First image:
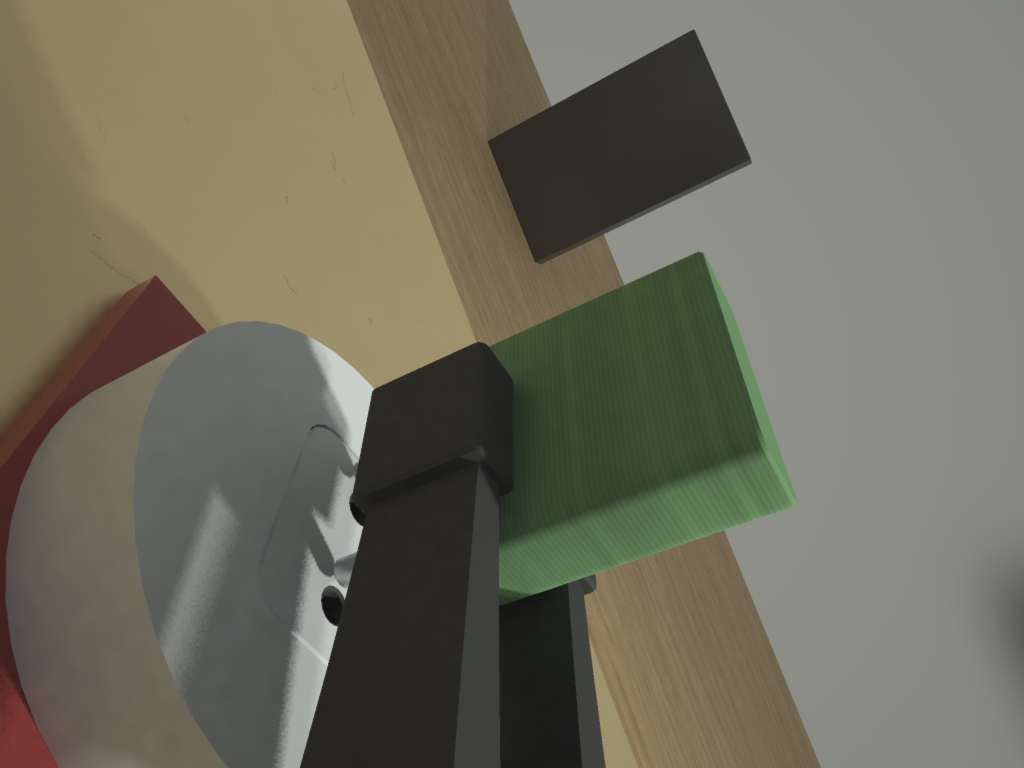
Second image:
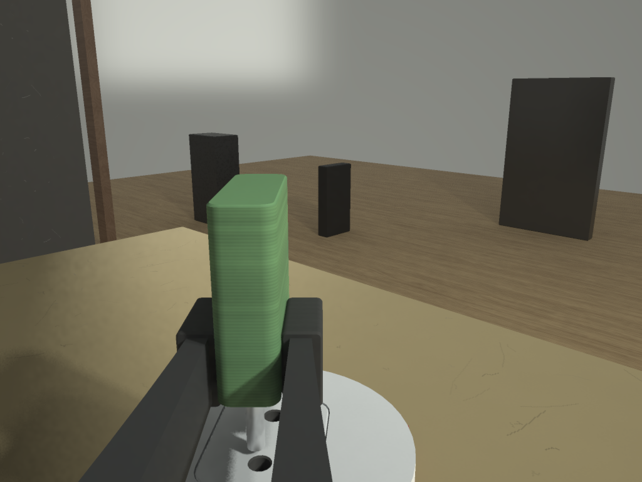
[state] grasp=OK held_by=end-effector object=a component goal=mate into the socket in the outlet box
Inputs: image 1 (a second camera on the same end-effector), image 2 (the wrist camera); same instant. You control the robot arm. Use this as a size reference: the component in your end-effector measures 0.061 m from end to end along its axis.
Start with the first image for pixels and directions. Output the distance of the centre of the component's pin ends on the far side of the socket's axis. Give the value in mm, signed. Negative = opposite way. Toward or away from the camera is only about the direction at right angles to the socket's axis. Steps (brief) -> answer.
The first image: leading end at (350, 522), socket at (348, 554)
The second image: leading end at (260, 423), socket at (267, 437)
Let g be the gap along the axis, d the offset away from the first image's camera, and s the offset downward in the first image
s ≈ -4.3 mm
In the first image it looks 1.9 mm out along the axis: 0.84 g + 0.54 d + 0.01 s = 1.9
In the second image it looks -1.7 mm across the axis (right is positive): 0.76 d + 0.65 s = -1.7
Solving: g = 1.4 mm, d = 1.4 mm
Final answer: 1.4
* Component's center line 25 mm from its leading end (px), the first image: (495, 464)
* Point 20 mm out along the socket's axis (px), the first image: (463, 509)
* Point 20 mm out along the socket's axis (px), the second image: (265, 366)
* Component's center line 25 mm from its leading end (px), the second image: (257, 334)
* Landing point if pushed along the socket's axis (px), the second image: (260, 428)
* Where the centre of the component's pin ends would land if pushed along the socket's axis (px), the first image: (343, 525)
